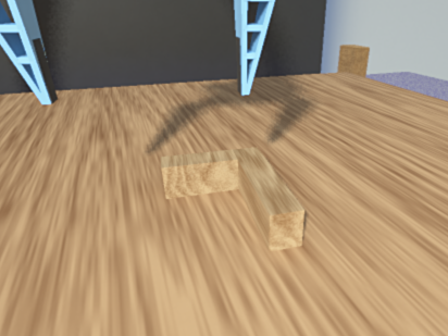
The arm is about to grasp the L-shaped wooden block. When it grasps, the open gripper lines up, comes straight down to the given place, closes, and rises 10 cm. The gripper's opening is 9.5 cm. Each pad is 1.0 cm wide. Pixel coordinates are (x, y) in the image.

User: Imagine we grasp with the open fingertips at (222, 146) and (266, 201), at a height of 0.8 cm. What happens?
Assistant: A finger hits the L-shaped wooden block on the way in.
